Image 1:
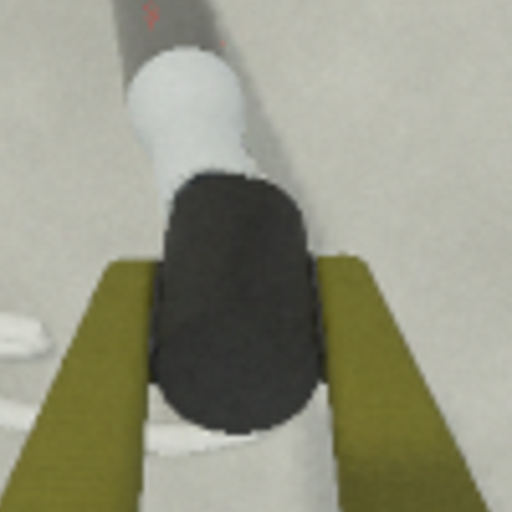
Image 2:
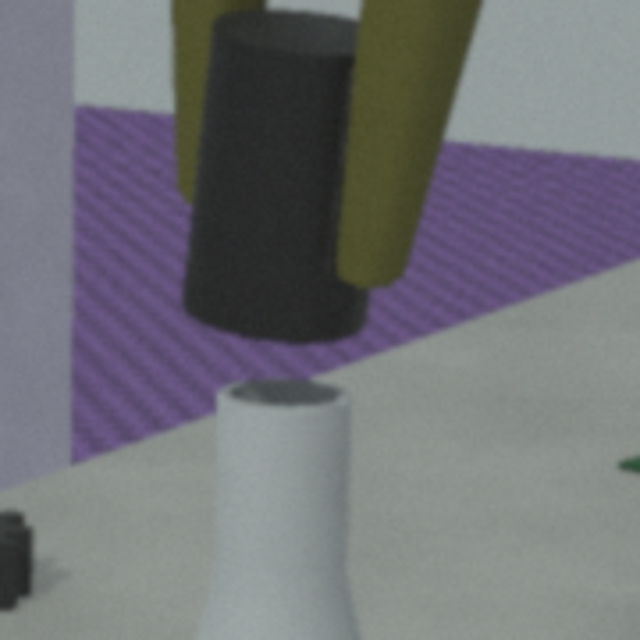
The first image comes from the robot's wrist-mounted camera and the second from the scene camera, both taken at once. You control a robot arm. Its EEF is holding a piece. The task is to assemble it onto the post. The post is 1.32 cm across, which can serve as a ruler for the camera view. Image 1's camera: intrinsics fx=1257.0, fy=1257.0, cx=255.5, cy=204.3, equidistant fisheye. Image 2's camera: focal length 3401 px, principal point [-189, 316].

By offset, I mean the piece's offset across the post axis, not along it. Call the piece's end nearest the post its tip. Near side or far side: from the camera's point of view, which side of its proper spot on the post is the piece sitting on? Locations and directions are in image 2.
Far side
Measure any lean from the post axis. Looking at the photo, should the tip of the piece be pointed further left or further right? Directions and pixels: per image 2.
It should be pointed further right.
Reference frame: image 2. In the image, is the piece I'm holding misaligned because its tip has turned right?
No
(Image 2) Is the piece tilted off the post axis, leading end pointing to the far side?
yes
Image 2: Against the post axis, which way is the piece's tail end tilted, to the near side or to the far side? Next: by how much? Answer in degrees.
6 degrees to the near side
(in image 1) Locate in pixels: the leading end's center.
[235, 235]
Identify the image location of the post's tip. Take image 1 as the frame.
[211, 207]
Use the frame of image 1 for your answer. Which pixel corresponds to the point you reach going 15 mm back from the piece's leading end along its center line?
[236, 301]
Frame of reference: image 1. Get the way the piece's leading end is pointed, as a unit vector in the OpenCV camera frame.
[-0.02, -0.51, 0.86]
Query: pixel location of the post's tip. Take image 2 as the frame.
[285, 393]
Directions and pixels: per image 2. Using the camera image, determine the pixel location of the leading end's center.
[273, 314]
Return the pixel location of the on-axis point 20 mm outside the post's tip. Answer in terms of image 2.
[289, 192]
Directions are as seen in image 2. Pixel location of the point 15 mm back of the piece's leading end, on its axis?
[291, 168]
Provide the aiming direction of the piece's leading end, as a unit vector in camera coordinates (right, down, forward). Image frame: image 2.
[-0.07, 0.95, 0.31]
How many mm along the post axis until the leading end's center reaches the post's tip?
7.5 mm
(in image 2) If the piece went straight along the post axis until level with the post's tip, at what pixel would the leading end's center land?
[272, 389]
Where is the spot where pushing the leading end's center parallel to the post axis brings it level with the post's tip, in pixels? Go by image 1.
[227, 206]
